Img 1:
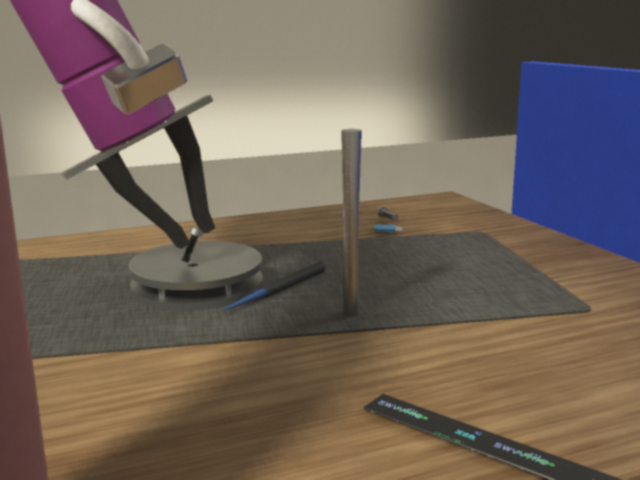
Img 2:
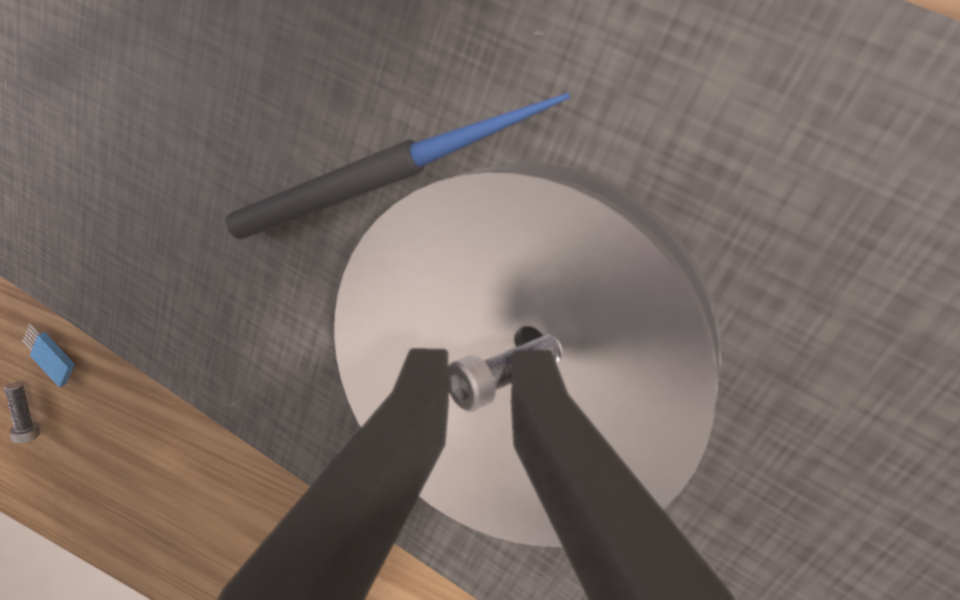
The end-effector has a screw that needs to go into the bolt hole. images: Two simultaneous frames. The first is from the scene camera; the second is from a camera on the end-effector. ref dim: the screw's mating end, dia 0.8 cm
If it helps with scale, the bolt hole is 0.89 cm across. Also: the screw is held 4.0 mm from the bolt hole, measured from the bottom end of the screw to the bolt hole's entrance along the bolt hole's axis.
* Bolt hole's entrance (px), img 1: (192, 265)
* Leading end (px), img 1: (184, 262)
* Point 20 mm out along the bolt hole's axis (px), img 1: (191, 242)
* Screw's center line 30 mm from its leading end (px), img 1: (197, 228)
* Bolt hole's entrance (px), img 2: (529, 341)
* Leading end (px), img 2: (552, 348)
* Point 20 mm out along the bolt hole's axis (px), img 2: (502, 371)
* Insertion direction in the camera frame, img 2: [0.39, -0.31, 0.87]
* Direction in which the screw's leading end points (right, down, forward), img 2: [0.78, -0.25, 0.57]
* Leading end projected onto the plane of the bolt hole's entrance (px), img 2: (556, 343)
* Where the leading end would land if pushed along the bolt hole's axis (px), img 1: (184, 267)
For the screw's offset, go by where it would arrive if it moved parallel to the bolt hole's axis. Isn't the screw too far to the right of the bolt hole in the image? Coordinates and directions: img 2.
Yes
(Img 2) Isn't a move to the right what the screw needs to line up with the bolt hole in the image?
No
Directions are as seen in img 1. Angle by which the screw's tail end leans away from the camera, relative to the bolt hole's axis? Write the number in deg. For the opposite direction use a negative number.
14
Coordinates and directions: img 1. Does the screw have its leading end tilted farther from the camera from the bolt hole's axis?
No
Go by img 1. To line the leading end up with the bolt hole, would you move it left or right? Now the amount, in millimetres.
Right, 6.9 mm
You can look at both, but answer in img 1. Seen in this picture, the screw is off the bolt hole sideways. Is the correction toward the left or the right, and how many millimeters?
Toward the right, 6.9 mm
